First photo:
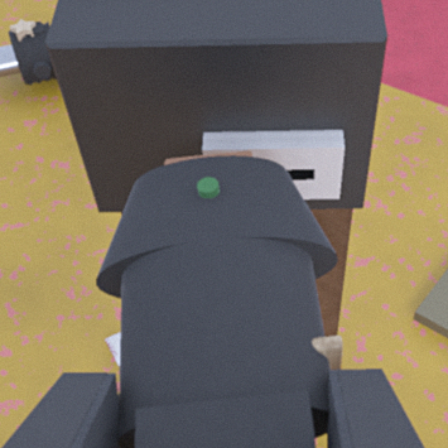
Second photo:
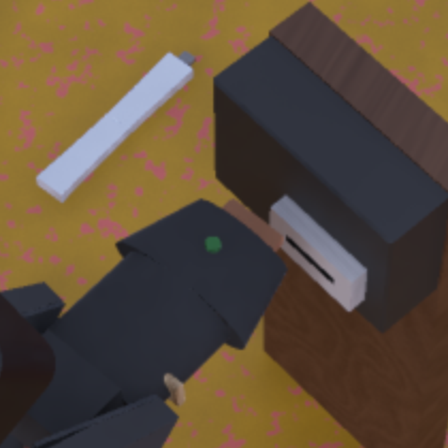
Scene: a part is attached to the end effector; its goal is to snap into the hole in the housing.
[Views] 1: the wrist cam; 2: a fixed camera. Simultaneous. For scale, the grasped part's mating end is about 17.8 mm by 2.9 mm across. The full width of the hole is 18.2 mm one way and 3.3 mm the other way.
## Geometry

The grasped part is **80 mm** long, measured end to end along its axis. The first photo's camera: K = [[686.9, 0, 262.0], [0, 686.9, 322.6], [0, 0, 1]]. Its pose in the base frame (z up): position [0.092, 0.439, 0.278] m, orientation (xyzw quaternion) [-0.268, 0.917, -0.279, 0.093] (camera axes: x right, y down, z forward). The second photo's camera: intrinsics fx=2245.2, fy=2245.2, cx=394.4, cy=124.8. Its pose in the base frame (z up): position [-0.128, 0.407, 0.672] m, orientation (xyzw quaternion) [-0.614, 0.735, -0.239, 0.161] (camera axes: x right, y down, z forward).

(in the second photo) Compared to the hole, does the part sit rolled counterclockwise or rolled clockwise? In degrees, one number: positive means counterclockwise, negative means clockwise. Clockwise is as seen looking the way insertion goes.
2

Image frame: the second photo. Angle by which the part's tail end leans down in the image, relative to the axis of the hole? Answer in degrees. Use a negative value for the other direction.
5

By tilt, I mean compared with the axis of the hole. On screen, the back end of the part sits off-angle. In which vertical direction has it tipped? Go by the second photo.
Down

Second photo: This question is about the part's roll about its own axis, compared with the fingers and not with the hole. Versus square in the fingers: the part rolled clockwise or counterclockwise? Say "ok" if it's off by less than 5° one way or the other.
ok

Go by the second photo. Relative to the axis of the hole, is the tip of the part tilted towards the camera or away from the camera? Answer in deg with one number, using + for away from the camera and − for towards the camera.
1

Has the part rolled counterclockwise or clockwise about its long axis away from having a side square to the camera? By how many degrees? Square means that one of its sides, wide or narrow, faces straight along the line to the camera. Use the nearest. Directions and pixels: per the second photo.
23° counterclockwise

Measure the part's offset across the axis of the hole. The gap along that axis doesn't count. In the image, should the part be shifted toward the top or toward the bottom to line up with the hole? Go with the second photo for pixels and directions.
Toward the bottom

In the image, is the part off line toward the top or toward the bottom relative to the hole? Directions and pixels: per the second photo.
Toward the top

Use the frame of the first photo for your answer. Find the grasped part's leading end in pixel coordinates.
[209, 159]

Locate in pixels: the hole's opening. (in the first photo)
[273, 175]

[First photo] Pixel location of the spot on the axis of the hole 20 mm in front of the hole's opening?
[274, 244]

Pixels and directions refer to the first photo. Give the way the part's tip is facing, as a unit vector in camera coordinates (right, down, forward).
[-0.09, -0.83, 0.55]

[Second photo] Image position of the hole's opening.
[309, 259]

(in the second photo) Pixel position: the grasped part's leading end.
[258, 219]

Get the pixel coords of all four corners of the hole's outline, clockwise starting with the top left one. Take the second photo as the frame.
[285, 233], [334, 279], [334, 285], [285, 240]

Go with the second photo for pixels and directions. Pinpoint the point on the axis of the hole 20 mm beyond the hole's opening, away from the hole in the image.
[252, 305]

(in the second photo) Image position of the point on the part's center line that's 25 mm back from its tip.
[190, 284]

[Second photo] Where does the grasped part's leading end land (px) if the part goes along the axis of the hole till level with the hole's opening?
[275, 206]

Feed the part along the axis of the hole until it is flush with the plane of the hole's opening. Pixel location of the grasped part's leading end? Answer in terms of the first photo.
[210, 140]
